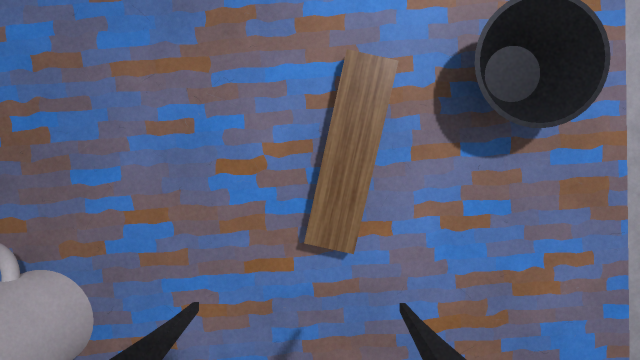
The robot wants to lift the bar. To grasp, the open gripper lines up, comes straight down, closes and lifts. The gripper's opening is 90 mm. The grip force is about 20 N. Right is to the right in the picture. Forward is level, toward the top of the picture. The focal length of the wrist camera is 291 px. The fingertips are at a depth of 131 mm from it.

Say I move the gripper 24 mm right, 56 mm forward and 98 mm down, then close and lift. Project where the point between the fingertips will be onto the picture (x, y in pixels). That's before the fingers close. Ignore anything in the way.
(340, 173)

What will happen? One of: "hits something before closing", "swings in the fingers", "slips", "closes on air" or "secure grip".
secure grip

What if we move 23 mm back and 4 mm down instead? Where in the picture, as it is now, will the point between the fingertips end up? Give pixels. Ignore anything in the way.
(300, 350)
